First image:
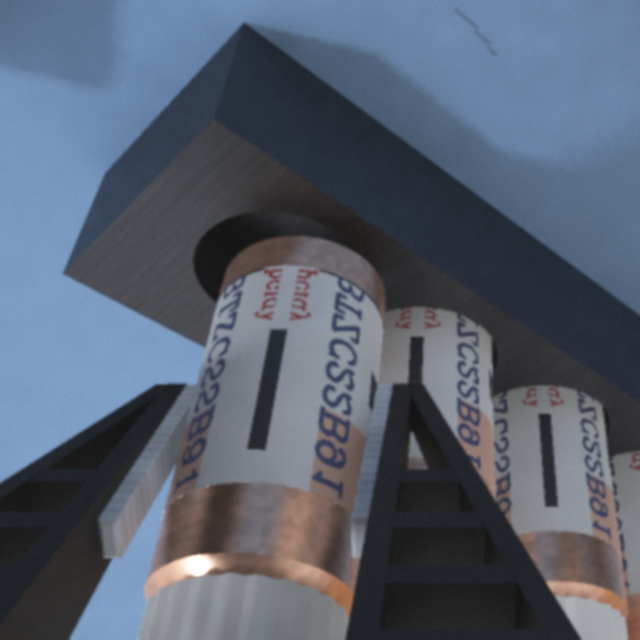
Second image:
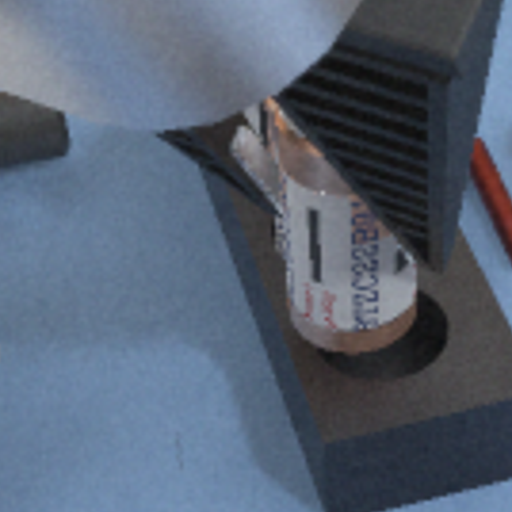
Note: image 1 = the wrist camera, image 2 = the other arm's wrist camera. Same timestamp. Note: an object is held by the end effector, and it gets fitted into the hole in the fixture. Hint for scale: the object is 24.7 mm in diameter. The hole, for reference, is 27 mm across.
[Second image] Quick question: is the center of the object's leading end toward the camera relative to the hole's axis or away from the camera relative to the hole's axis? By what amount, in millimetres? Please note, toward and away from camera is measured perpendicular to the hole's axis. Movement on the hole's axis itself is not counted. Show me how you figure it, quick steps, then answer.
The second image: leading end at (353, 312), hole at (380, 329)
The first image: leading end at (306, 284), hole at (278, 273)
Let g be the gap along the axis, d the offset away from the second image's camera, and s the offset to the right in the second image
s ≈ -5.1 mm
In the second image it looks 3.4 mm out along the axis: 0.69 g + 0.73 d + 0.01 s = 3.4
In the first image it looks 4.5 mm across the axis (right is positive): 0.71 d - 0.71 s = 4.5
Solving: g = 3.7 mm, d = 1.2 mm
=> Away, 1.2 mm
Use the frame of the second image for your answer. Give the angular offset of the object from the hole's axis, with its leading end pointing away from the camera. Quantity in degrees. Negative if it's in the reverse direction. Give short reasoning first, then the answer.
If it were straight, the object would be seen about 44° from end-on
It's seen about 44° from end-on
Its back end leans 44 - 44 = 0°
=> 0
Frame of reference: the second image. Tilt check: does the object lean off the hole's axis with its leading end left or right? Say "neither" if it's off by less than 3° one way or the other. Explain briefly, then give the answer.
Leading end at (353, 312)
30 mm back along its center line: (349, 199)
If it were straight, that would be at (348, 199)
The difference has a component of 0.7 px right
At about 5.48 px/mm, that's 0.7 / 5.48 = 0.1 mm
Its back end leans asin(0.1 / 30) = 0° that way
=> neither
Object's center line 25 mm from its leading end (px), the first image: (284, 418)
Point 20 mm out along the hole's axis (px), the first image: (259, 373)
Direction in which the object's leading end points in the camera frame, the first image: [0.01, -0.70, 0.71]
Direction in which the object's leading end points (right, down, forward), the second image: [0.09, 0.67, 0.74]
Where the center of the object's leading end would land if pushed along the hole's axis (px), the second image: (353, 326)
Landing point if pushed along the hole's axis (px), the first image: (309, 266)
